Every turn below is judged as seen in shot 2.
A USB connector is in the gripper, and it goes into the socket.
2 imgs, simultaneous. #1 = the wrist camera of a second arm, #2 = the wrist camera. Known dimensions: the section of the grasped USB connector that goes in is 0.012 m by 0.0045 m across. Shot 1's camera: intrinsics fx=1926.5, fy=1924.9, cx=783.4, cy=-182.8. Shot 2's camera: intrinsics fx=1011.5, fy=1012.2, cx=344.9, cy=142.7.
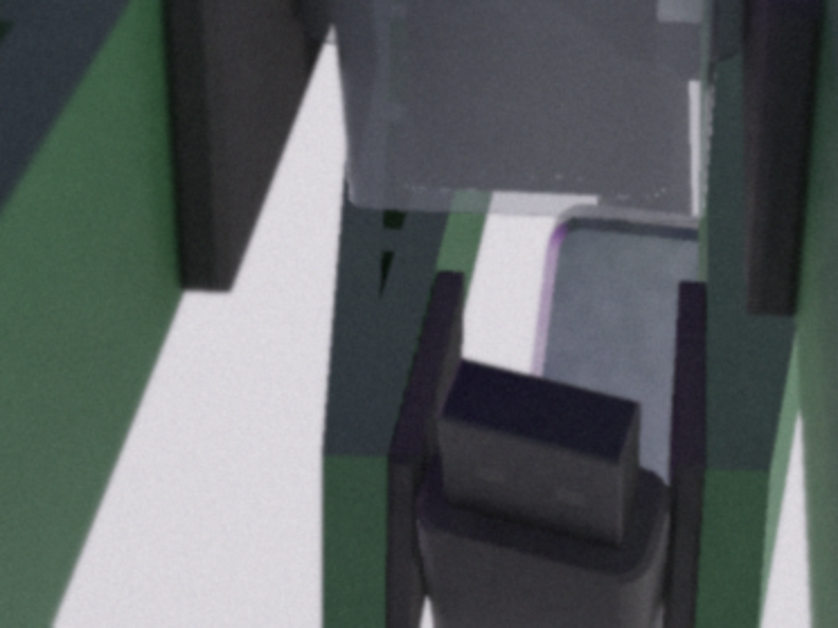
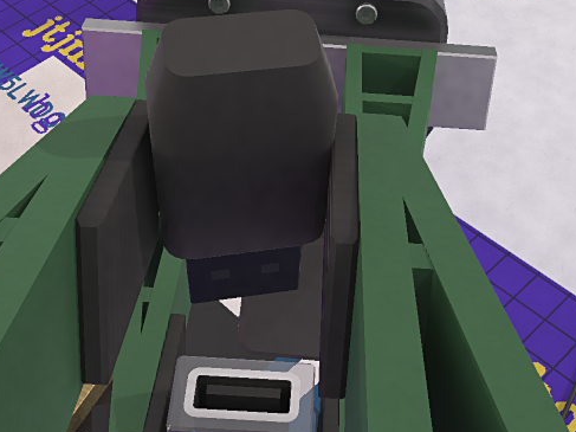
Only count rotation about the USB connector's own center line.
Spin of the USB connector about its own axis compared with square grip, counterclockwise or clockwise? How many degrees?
Counterclockwise, 13°
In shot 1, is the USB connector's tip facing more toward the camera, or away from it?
Toward
